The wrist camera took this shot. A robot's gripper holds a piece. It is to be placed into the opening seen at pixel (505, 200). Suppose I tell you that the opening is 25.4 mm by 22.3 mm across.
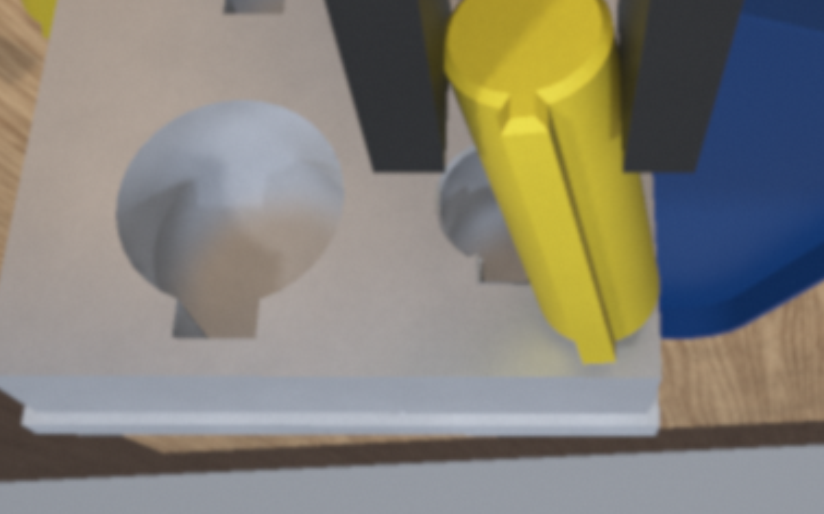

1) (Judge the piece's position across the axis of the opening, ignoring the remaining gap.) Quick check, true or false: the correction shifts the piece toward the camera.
False

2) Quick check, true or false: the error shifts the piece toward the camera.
True

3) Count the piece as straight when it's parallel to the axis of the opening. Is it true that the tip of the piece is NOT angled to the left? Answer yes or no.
yes

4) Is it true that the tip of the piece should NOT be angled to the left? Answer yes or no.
no

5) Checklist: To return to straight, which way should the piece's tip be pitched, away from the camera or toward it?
The tip should be pitched 5° away from the camera.

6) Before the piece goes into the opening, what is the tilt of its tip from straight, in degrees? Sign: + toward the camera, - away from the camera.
+5°

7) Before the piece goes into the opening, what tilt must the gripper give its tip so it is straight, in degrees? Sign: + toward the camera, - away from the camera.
-5°

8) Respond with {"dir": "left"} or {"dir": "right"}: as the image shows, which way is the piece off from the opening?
{"dir": "right"}
